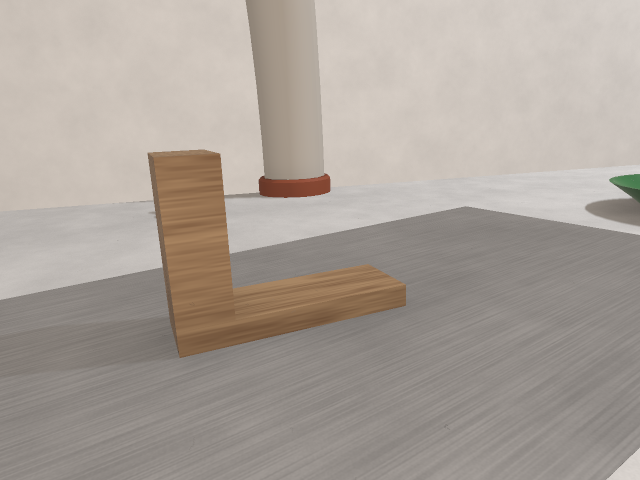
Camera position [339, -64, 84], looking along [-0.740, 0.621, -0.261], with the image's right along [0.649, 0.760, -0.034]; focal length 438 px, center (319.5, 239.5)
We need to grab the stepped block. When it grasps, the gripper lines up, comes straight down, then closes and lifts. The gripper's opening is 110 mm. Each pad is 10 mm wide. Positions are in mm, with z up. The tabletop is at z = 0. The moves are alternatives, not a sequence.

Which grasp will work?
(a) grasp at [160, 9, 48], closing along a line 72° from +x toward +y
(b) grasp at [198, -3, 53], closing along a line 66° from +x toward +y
(a)

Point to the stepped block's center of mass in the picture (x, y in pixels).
[236, 266]

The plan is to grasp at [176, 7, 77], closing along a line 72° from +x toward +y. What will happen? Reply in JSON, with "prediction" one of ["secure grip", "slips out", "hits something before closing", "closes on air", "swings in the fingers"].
{"prediction": "closes on air"}

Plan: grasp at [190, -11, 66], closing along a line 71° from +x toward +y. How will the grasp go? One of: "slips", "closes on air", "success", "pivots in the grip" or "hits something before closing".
success
